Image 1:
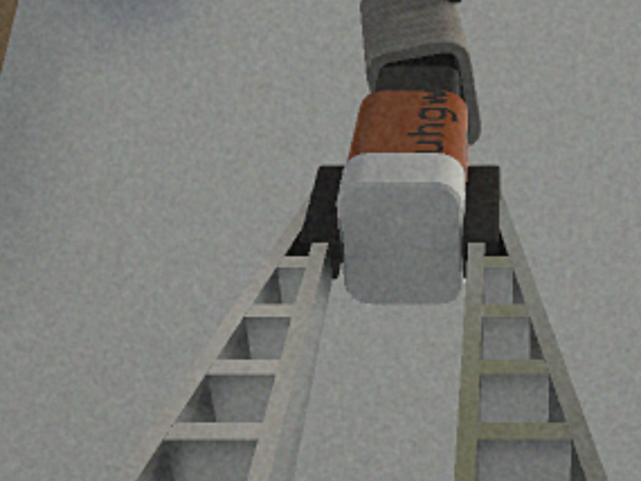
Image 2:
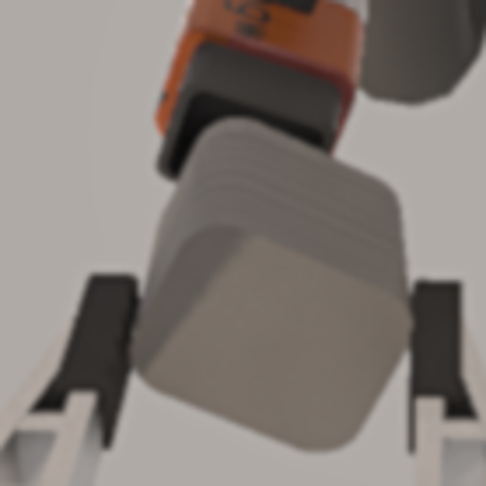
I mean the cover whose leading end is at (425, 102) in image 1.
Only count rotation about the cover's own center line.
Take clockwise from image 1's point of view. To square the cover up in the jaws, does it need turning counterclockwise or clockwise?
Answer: Clockwise

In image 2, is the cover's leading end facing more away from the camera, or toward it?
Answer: Away

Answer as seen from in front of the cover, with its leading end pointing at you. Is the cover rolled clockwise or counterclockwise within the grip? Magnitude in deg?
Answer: Counterclockwise, 27°

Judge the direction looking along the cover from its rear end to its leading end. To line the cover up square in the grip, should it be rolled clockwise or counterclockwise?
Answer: Counterclockwise

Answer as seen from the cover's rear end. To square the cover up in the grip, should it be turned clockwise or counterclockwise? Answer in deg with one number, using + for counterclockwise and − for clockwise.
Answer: 27
